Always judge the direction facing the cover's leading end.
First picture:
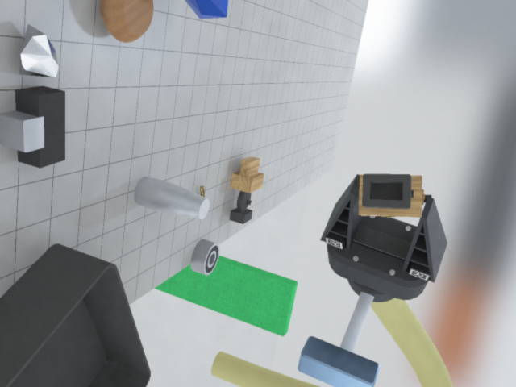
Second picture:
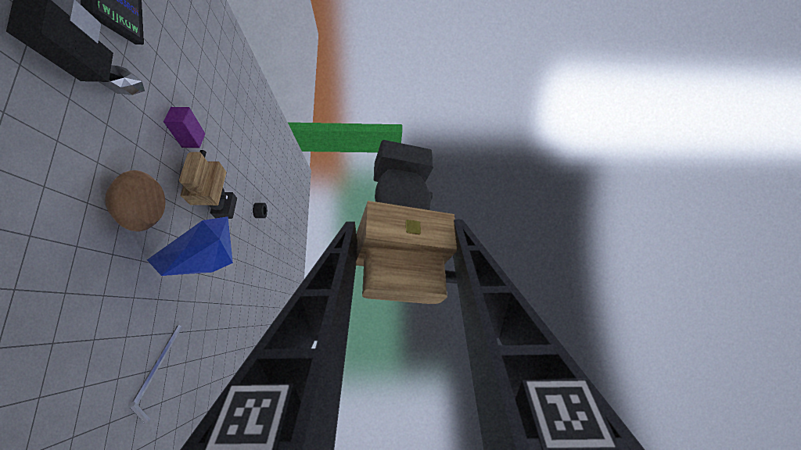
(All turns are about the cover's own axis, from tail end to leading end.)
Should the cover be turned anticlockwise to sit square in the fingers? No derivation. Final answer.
No
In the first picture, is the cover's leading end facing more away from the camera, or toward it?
Toward
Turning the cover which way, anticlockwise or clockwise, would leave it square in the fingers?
Clockwise
